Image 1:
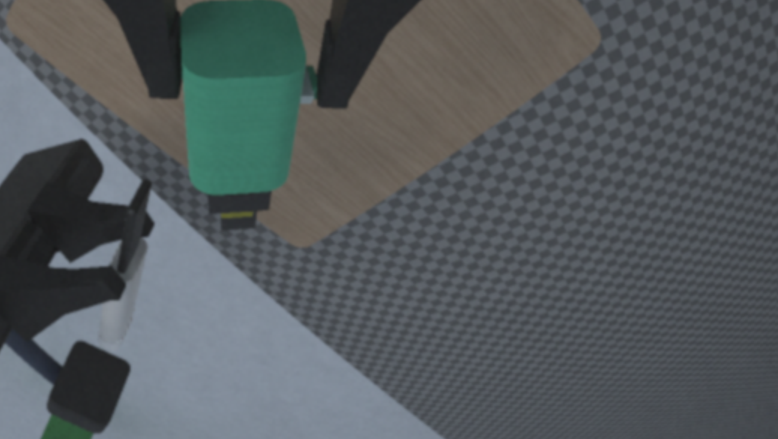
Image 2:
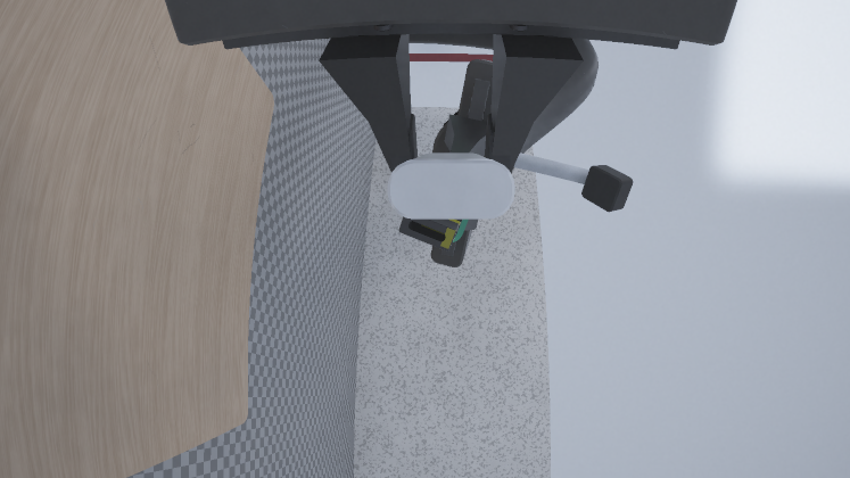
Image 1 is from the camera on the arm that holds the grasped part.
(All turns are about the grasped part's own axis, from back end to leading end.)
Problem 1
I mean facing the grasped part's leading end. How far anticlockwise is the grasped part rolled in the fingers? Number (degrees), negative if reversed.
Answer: -8
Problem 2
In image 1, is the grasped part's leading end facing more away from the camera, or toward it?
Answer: away
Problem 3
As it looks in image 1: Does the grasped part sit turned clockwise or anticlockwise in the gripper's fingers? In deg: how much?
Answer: anticlockwise, 8°
